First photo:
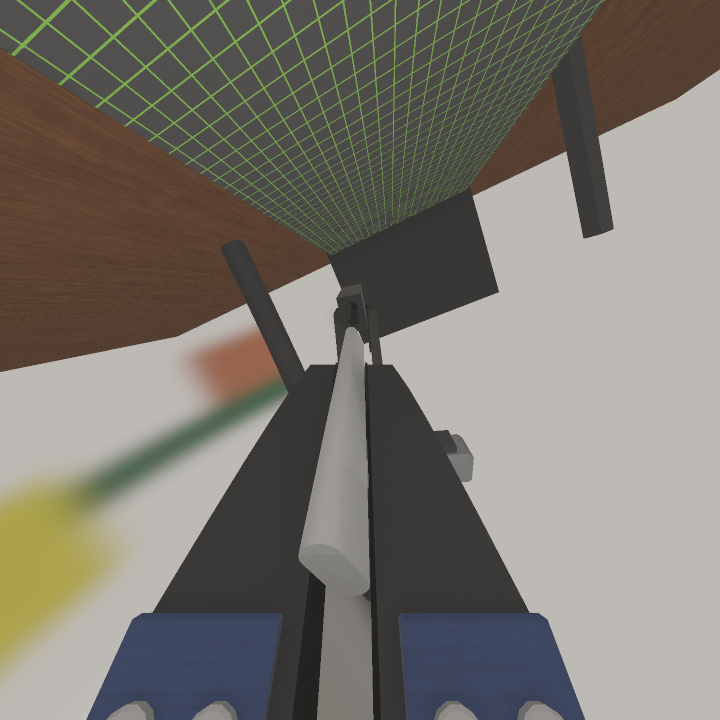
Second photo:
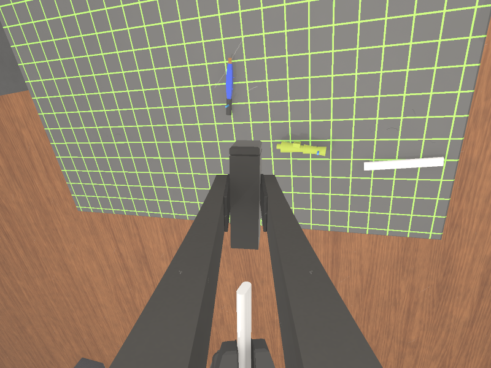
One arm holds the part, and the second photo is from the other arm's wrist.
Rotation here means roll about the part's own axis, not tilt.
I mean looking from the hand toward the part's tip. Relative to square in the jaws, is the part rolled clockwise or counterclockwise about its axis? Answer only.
counterclockwise
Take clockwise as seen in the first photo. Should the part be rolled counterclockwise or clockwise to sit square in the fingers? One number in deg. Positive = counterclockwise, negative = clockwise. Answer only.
-28.9
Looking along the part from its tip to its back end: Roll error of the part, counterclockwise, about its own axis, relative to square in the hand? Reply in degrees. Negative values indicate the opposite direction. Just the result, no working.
-28.9
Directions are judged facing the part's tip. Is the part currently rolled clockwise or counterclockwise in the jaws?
clockwise
